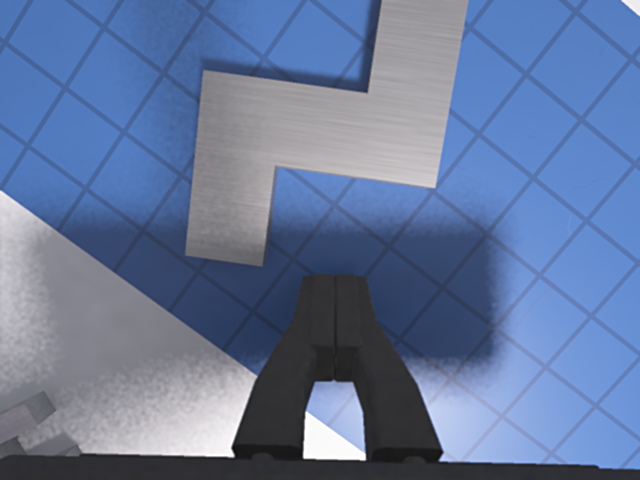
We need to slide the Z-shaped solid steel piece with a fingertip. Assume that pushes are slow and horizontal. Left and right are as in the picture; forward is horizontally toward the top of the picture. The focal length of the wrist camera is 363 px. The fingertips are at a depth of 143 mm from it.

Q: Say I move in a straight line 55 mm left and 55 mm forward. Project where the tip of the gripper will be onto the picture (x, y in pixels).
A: (189, 151)

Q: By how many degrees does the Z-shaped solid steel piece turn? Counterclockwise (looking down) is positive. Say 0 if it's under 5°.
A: -44

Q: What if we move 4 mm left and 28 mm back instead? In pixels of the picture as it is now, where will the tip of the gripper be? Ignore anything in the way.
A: (322, 360)

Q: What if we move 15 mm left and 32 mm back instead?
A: (295, 369)
